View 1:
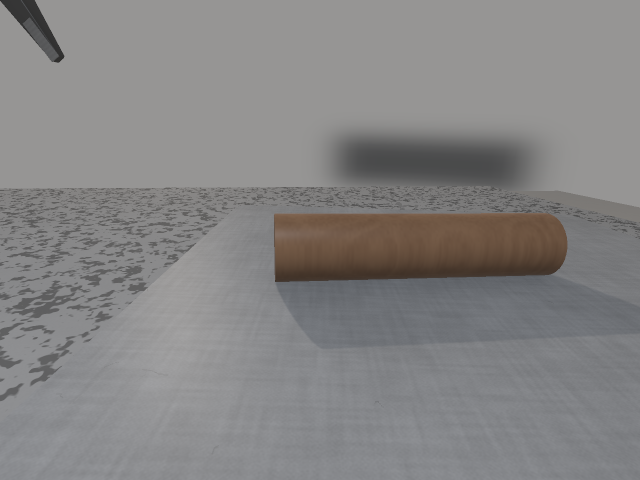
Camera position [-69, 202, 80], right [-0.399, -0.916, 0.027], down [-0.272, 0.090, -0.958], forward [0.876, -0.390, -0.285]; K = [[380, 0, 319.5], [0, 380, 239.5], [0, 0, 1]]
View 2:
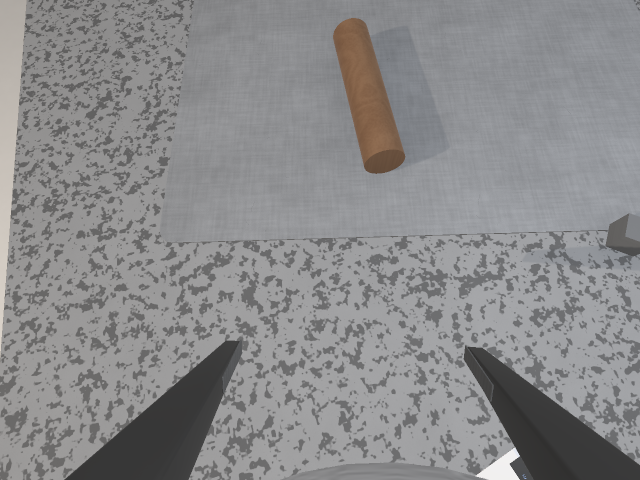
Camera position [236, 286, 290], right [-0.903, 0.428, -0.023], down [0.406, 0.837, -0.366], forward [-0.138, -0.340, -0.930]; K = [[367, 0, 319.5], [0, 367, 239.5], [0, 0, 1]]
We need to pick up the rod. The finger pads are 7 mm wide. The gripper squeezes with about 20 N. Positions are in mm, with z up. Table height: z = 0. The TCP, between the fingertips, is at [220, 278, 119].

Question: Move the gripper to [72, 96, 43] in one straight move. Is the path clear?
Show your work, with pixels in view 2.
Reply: Path of the gripper's tip: [352, 349] to [403, 82]
Height above the table: 119 mm to 43 mm
Nothing is in the way.
Answer: Yes.

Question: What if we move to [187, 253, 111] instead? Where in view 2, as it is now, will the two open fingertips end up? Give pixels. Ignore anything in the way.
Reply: [289, 273] and [487, 277]

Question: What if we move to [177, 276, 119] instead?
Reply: [326, 303] and [542, 308]

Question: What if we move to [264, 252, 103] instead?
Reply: [148, 339] and [347, 345]
